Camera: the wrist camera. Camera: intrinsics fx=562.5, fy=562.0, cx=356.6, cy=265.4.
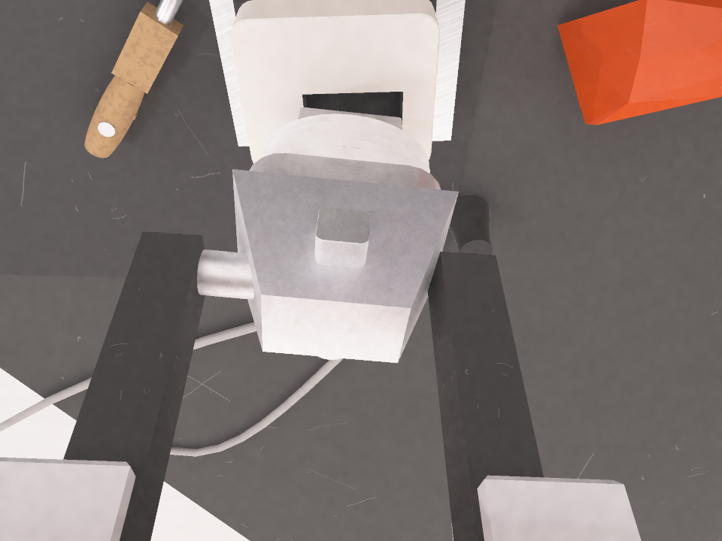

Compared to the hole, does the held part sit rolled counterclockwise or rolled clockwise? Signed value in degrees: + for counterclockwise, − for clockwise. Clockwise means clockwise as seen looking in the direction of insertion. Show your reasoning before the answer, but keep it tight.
Across its leading end, its midline runs from (302, 138) to (393, 147)
Matched to the hole, that would run from (302, 143) to (394, 142)
So it's rolled about 7° clockwise
So: -7

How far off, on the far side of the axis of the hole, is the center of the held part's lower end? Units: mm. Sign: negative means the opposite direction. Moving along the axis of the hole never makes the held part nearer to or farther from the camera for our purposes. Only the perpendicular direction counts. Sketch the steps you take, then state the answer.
Leading end at (348, 143), hole at (353, 126)
Gap along the axis ≈ 6.9 mm
Pushed straight in, it lands at (348, 130)
Its miss has a component of 4.2 px to the far side
Scale that way ≈ 2.93 px/mm
Offset = 4.2 / 2.93 = 1.4 mm
So: 1.4

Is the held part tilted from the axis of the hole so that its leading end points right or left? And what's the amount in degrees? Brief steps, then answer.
Leading end at (348, 143)
50 mm back along its center line: (339, 258)
If it were straight, that would be at (347, 260)
The difference has a component of 8.7 px left
At about 4.35 px/mm, that's 8.7 / 4.35 = 2.0 mm
Its rear end leans asin(2.0 / 50) = 2° that way, so its leading end points right
So: right, 2°

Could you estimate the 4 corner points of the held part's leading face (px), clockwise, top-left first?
(303, 107), (398, 117), (389, 175), (301, 167)

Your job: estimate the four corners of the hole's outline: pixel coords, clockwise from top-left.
(302, 94), (403, 91), (401, 156), (308, 158)

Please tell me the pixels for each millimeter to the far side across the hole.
3.0

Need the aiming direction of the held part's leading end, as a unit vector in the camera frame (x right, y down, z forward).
[0.03, -0.69, 0.73]
